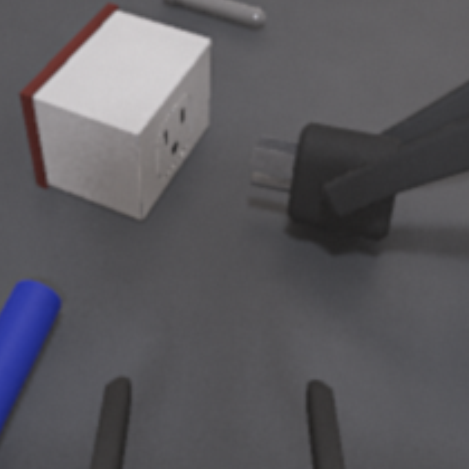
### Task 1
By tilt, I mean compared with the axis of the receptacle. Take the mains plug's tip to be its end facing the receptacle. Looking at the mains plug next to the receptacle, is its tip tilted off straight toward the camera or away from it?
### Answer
Its tip is tilted off toward the camera.

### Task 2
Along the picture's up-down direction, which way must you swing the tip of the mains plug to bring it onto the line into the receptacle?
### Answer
Upward

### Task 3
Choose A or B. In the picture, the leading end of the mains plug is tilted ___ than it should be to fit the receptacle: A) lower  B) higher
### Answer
A
